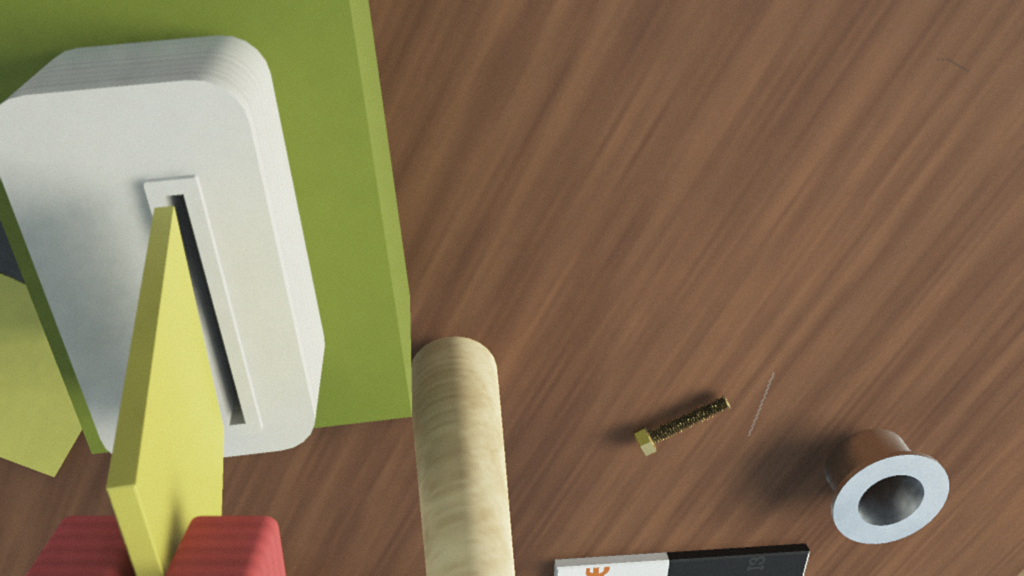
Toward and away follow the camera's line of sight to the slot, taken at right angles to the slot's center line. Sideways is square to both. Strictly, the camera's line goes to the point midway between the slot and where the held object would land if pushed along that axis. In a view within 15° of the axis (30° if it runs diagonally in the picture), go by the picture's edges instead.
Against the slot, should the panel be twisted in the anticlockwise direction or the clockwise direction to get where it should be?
anticlockwise

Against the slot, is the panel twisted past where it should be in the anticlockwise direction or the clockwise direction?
clockwise

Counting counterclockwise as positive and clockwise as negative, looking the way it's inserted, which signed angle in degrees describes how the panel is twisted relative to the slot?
-3.8°

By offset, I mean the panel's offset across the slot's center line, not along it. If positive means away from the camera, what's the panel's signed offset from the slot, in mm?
-0.6 mm

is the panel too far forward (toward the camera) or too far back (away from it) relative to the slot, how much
too far forward, 0.6 mm

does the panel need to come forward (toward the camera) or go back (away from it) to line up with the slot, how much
back, 0.6 mm

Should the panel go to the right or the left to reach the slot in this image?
The right

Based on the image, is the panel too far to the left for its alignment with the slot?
Yes

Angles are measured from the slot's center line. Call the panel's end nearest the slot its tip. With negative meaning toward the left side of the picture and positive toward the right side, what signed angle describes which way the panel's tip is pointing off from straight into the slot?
-8.6°

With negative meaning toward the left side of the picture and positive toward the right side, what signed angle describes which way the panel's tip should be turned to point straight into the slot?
+8.6°
